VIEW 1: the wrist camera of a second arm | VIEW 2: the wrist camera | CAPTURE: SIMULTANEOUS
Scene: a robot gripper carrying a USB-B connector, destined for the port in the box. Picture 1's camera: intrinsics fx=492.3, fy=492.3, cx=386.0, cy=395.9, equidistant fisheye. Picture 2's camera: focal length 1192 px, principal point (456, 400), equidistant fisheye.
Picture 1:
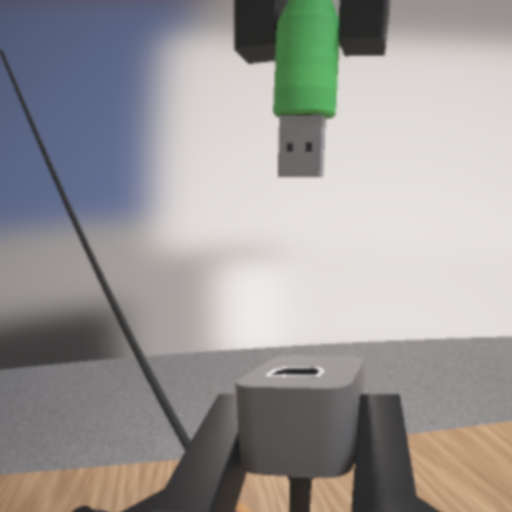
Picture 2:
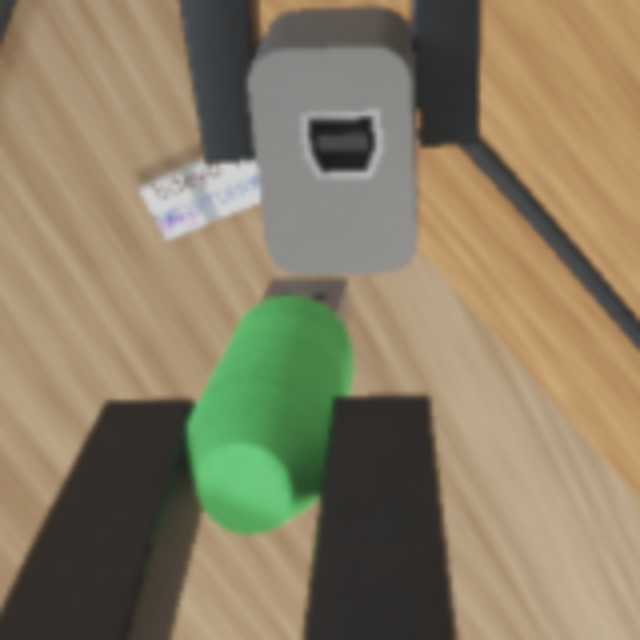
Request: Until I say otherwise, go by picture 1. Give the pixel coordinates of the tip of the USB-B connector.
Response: (302, 177)
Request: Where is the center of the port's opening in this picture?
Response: (297, 371)
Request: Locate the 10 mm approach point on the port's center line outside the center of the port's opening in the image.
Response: (296, 319)
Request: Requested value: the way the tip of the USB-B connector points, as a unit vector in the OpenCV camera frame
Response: [-0.05, 0.91, 0.42]
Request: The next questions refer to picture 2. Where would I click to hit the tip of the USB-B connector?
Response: (312, 310)
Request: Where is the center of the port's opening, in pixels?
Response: (342, 145)
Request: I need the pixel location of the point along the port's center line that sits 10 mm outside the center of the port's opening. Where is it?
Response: (336, 179)
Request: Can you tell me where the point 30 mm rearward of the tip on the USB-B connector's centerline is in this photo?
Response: (259, 447)
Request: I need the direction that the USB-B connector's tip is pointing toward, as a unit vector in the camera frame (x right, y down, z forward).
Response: [0.04, -0.44, 0.90]
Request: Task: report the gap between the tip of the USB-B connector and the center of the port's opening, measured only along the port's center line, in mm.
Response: 37.5 mm
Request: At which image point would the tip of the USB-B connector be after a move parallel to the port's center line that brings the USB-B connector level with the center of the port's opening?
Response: (338, 154)
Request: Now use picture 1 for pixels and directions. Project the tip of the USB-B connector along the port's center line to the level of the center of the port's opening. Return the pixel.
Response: (301, 370)
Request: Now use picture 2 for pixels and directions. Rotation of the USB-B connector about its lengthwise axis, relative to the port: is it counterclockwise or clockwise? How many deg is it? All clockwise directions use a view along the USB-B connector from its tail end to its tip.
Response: 0°
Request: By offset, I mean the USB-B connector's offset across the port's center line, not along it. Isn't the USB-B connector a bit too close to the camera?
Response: No
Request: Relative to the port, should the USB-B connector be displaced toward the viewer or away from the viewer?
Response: Toward the viewer
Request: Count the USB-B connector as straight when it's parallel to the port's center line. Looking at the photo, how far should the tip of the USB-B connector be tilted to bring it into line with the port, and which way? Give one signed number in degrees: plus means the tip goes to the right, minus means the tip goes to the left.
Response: -5°
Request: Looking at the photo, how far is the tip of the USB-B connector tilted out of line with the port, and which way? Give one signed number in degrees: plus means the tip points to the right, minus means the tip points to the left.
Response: 5°
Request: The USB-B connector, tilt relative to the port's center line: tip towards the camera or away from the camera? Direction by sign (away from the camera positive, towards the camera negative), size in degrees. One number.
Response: 10
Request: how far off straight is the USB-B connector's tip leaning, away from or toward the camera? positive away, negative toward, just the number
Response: +10°
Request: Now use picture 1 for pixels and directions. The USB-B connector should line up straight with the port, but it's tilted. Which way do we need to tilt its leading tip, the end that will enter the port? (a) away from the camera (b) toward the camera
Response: b
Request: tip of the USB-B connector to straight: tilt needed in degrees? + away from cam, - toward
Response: -11°
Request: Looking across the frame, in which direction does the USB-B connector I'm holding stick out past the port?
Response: To the right.
